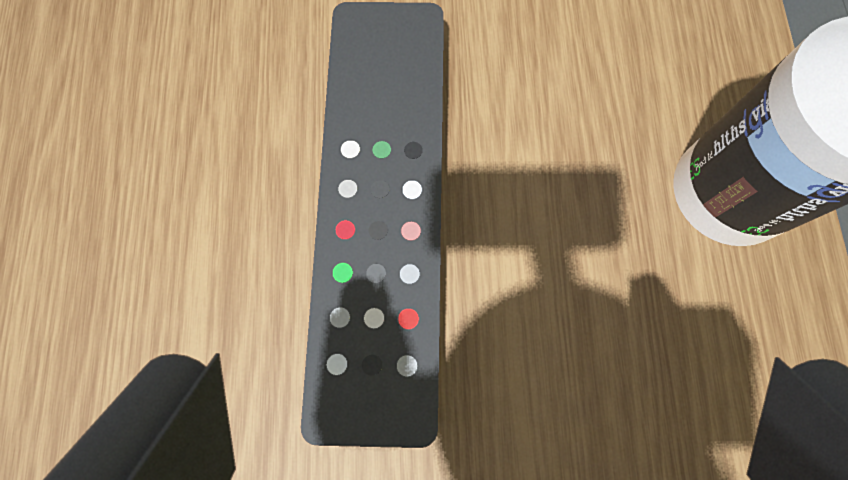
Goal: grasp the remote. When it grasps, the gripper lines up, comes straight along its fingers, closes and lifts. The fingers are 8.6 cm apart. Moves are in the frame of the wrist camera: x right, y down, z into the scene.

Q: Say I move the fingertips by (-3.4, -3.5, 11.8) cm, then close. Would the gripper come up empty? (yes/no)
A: no

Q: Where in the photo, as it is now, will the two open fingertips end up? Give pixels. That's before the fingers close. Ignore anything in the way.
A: (249, 221) and (477, 222)

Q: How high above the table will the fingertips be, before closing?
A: 1.3 cm
